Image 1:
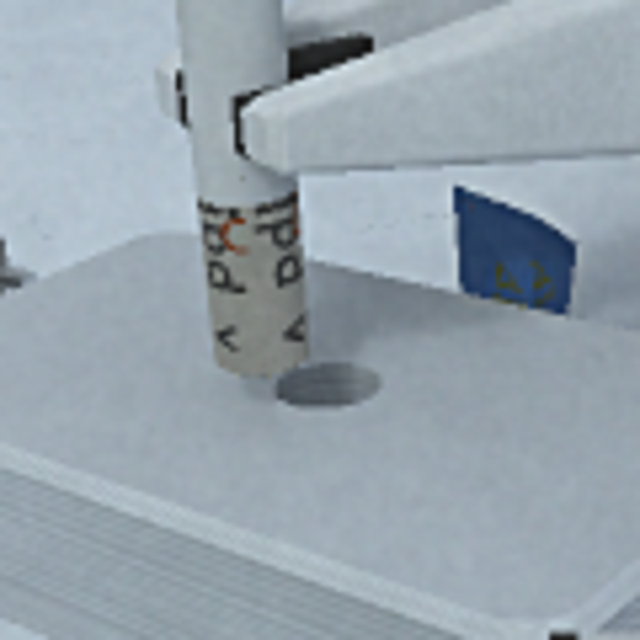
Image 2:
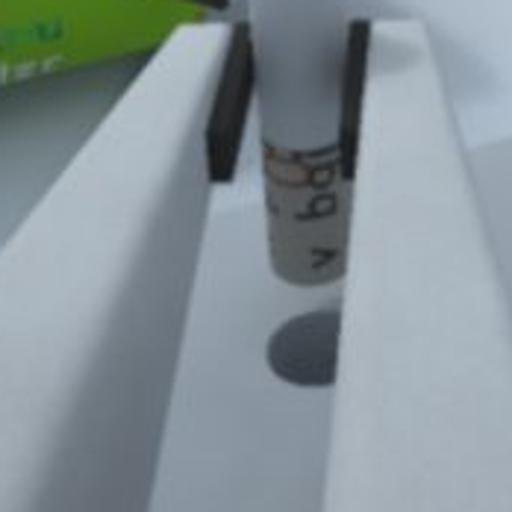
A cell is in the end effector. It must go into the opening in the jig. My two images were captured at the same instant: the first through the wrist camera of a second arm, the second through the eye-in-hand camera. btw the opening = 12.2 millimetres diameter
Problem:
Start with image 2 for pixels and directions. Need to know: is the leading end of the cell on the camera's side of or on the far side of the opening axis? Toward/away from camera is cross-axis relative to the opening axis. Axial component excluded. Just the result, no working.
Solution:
far side
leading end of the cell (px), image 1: [263, 357]
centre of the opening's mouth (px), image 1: [328, 385]
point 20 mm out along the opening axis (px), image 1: [314, 214]
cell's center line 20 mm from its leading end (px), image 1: [246, 179]
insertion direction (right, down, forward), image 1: [0.07, 0.90, 0.44]
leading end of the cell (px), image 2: [313, 259]
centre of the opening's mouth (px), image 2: [319, 347]
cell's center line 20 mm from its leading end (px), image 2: [305, 115]
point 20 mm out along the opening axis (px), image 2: [311, 202]
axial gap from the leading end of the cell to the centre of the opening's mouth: 5.9 mm
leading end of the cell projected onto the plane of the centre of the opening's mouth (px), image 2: [316, 299]
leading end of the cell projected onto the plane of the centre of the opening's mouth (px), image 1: [268, 407]

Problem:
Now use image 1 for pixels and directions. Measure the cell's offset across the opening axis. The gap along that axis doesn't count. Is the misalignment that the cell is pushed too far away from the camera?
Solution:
No
